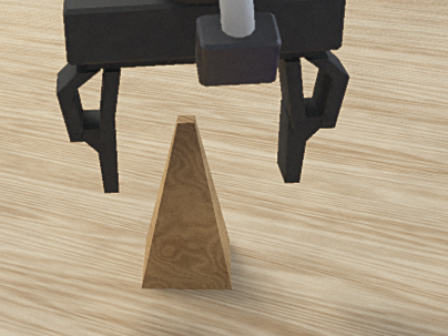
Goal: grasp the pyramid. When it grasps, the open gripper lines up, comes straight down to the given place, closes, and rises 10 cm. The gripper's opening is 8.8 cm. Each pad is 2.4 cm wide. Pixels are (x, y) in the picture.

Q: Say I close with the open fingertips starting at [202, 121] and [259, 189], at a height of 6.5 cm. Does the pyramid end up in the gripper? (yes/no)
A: no
